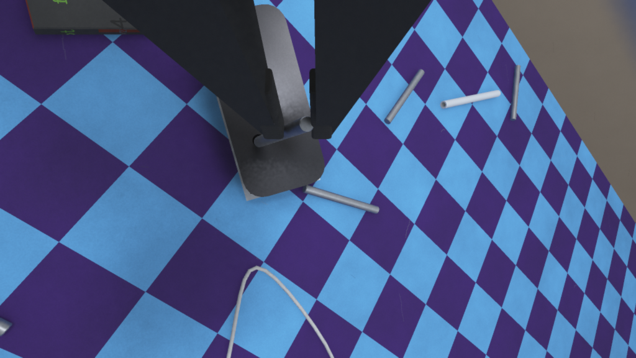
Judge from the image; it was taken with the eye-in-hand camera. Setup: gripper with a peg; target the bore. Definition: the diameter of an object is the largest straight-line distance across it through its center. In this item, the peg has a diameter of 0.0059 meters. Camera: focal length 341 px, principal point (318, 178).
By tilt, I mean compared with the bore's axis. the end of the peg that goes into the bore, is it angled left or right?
left
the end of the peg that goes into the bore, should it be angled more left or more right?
right
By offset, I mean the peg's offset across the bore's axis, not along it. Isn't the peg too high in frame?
No
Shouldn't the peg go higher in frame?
Yes
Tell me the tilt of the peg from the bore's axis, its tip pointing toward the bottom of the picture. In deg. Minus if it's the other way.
1
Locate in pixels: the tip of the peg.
(259, 141)
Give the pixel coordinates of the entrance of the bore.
(258, 140)
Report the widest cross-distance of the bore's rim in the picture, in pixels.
13
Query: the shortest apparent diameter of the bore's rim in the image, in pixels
12
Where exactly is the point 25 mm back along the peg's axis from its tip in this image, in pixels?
(273, 136)
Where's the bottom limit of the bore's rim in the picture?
(258, 146)
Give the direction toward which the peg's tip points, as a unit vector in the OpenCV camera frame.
[-0.43, 0.01, 0.90]
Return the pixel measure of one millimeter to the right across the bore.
1.8
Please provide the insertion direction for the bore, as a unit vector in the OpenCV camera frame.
[-0.21, -0.01, 0.98]
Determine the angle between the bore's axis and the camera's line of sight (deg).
6
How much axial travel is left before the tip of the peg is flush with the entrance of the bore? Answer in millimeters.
Hard to tell when looking along the axis: roughly 0 to 8 mm. A side view would help.
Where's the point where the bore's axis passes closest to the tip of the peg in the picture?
(258, 140)
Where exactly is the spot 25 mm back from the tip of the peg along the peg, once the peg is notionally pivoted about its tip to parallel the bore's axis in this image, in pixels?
(261, 136)
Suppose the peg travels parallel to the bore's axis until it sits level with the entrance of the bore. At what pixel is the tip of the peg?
(258, 142)
